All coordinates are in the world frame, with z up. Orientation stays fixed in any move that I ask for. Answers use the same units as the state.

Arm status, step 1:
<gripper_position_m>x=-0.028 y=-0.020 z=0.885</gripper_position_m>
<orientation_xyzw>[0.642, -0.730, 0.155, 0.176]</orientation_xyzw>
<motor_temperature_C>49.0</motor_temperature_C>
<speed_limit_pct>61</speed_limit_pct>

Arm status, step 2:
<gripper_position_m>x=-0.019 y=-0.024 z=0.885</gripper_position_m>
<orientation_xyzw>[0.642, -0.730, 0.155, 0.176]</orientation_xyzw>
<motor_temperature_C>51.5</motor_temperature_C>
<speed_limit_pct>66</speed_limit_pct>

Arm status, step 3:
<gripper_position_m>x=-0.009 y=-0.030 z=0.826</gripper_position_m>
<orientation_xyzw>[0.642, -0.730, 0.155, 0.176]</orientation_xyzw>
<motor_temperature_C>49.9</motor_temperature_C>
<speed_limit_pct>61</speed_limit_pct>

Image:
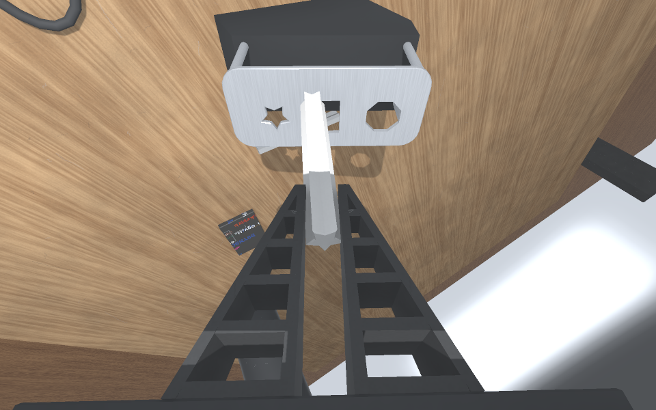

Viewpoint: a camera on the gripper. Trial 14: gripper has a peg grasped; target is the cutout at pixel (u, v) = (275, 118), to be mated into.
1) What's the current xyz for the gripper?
x=-0.009 y=-0.030 z=0.826
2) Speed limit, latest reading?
61%
